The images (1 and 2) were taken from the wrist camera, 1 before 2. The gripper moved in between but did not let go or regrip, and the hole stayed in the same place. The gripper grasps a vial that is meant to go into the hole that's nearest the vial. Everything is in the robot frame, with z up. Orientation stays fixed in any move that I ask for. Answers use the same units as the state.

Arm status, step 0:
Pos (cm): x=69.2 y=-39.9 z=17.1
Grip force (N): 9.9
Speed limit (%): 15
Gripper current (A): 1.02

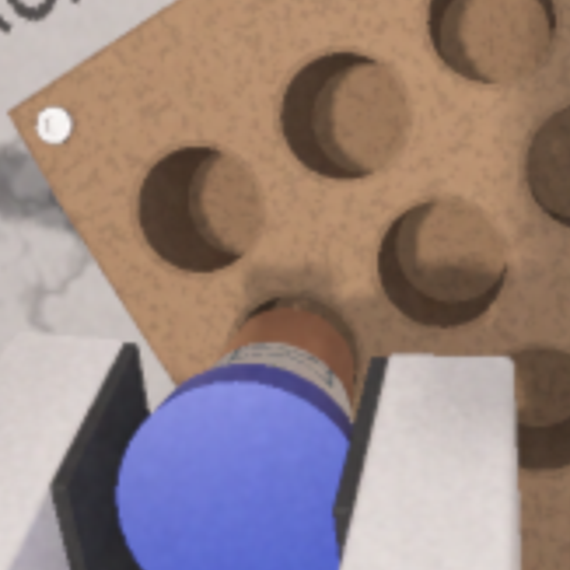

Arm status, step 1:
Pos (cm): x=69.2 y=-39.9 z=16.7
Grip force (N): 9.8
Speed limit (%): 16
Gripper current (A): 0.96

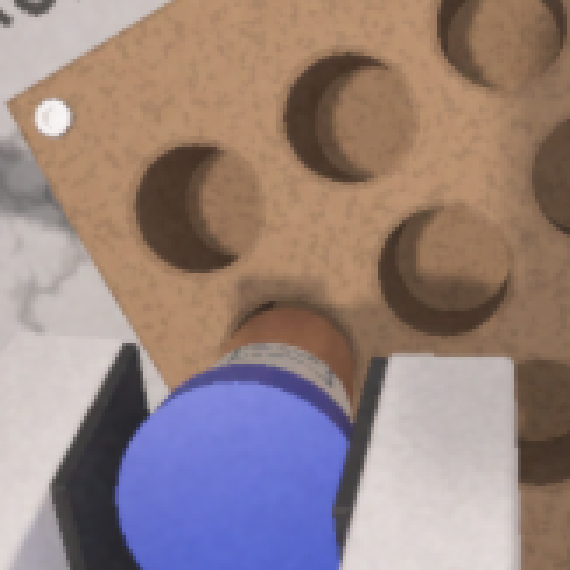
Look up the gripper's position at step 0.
x=69.2 y=-39.9 z=17.1

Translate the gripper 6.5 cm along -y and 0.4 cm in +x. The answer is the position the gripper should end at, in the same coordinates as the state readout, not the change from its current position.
x=69.6 y=-46.4 z=16.7
